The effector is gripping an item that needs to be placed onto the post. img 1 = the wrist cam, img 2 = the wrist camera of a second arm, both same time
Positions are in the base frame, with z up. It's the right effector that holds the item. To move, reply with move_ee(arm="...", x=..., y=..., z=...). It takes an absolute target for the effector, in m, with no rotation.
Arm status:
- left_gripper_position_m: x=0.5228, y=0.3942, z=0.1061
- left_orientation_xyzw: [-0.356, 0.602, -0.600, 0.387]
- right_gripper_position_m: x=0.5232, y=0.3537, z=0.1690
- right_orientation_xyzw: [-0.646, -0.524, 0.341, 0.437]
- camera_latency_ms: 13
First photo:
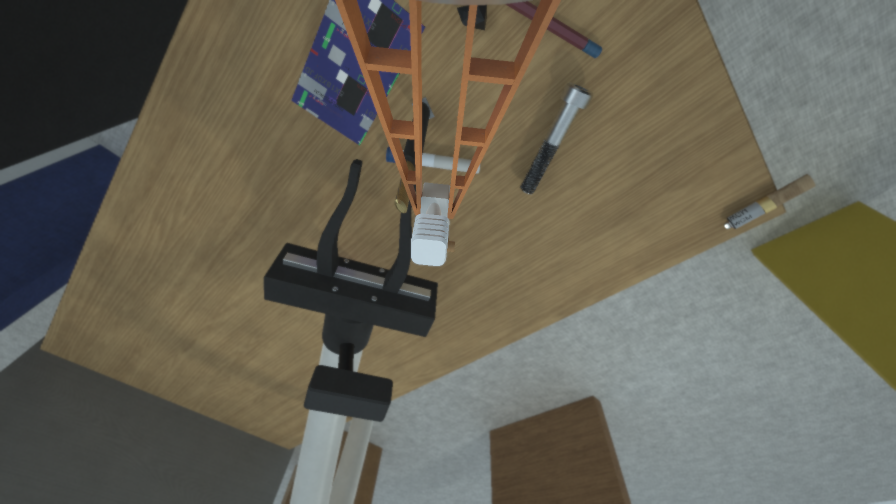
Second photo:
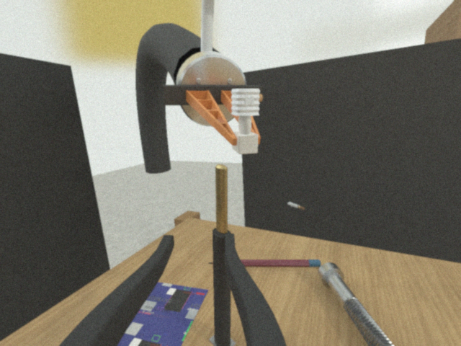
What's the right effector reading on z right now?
0.1690
